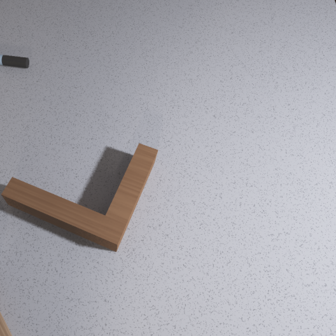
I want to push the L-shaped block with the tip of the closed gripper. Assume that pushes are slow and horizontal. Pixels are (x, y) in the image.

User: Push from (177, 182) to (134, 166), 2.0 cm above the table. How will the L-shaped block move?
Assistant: It slides, and turns counterclockwise by about 15° (seen from above).
